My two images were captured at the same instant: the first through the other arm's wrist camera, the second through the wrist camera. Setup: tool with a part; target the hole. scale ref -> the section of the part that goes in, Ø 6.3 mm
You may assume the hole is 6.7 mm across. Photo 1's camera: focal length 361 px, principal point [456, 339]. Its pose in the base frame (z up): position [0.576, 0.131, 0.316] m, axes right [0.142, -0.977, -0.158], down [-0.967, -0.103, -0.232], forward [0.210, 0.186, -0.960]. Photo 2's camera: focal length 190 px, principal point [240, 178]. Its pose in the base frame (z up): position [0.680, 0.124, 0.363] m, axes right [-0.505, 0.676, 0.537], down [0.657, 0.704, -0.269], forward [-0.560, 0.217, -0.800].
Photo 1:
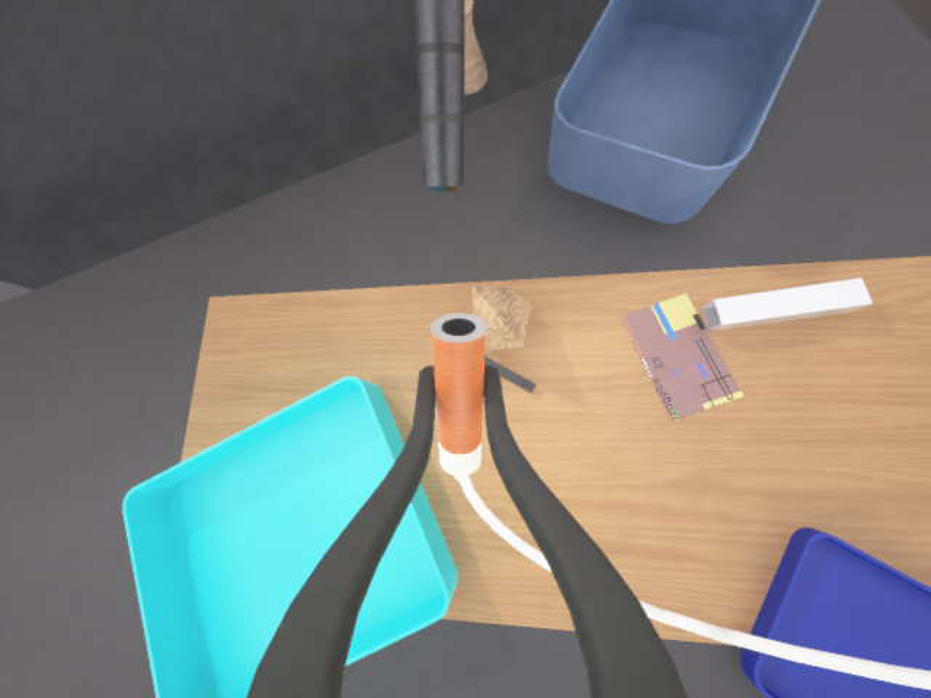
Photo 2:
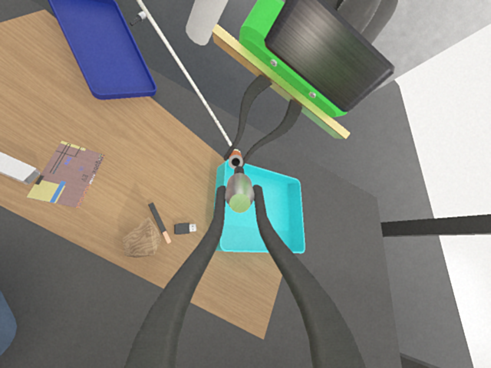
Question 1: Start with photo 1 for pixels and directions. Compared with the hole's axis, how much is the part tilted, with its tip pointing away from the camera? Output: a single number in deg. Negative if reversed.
-1
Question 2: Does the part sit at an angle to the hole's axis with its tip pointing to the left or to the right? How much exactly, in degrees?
left, 1 degree
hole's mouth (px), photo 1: [458, 327]
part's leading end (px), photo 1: [443, 189]
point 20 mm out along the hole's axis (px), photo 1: [456, 222]
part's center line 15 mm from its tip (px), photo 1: [440, 69]
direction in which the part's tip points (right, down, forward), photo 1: [0.01, 0.85, 0.53]
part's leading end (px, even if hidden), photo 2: [239, 170]
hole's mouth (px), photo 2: [235, 162]
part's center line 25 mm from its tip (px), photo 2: [239, 181]
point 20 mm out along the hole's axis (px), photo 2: [236, 167]
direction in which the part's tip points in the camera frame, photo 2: [-0.02, -0.28, 0.96]
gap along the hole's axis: 25 mm
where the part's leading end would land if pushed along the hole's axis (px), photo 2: [238, 163]
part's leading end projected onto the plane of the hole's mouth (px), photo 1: [448, 328]
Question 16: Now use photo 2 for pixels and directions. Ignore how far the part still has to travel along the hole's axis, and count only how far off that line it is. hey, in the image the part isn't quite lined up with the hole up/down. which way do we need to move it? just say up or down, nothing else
up
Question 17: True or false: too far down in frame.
True
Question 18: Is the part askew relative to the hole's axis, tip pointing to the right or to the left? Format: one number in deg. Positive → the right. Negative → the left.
1
